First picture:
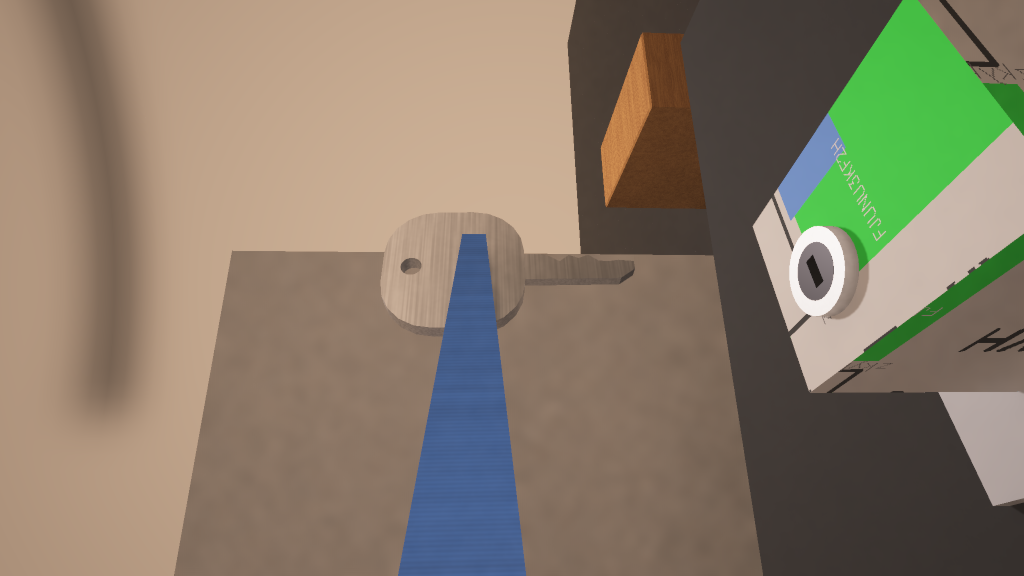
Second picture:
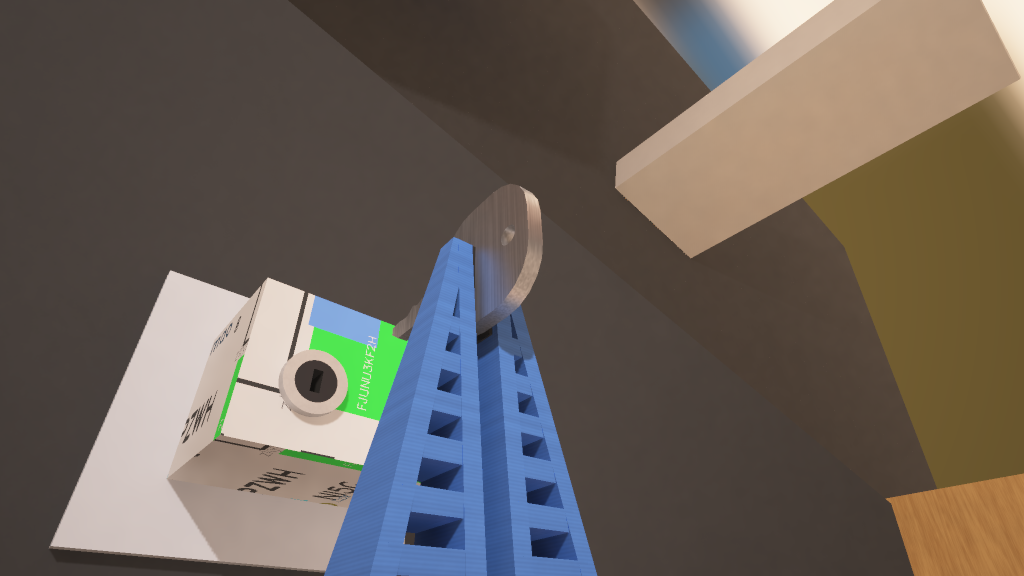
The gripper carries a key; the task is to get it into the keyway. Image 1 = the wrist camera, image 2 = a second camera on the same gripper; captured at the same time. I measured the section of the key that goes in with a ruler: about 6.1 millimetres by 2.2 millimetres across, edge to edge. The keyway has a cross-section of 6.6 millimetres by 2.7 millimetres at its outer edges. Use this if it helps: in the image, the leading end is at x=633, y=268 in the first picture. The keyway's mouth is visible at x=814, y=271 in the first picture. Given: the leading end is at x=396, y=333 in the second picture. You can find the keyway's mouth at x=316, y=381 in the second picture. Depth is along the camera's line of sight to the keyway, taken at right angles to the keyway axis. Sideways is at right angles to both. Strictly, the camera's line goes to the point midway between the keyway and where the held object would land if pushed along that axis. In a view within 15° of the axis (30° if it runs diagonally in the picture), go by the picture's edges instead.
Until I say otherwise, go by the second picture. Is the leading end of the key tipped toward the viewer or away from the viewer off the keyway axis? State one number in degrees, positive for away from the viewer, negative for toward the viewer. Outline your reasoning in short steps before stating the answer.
Leading end at x=396, y=333
30 mm back along its center line: x=472, y=272
If it were straight, that would be at x=477, y=274
The difference has a component of 2.3 px toward the viewer
At about 3.3 px/mm, that's 2.3 / 3.3 = 0.7 mm
Its rear end leans asin(0.7 / 30) = 1° that way, so its leading end points away from the viewer
So: 1
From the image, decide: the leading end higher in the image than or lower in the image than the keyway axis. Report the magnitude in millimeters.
2.3 mm lower
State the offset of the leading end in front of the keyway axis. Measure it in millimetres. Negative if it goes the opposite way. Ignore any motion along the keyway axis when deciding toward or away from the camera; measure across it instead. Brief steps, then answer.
The second picture: leading end at x=396, y=333, keyway at x=316, y=381
The first picture: leading end at x=633, y=268, keyway at x=814, y=271
Let g be the gap along the axis, d the offset away from the second picture's camera, and s the offset downward in the second picture
s ≈ 2.3 mm
In the second picture it looks 19.9 mm out along the axis: 0.51 g + 0.86 d - 0.01 s = 19.9
In the first picture it looks 31.1 mm out along the axis: 0.84 g - 0.04 d - 0.53 s = 31.1
Solving: g = 38.5 mm, d = 0.3 mm
So: -0.3
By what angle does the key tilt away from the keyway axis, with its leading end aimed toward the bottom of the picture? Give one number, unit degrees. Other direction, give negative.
2
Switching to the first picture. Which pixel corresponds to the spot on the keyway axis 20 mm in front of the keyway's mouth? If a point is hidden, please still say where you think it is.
x=719, y=270
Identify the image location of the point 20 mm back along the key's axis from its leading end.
x=531, y=269
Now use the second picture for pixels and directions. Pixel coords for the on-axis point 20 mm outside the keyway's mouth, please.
x=351, y=354
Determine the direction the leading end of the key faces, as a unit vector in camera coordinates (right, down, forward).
[-0.63, 0.45, 0.64]
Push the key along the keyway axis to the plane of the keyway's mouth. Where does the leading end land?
x=323, y=386
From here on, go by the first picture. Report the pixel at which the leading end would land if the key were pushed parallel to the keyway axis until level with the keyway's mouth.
x=822, y=269
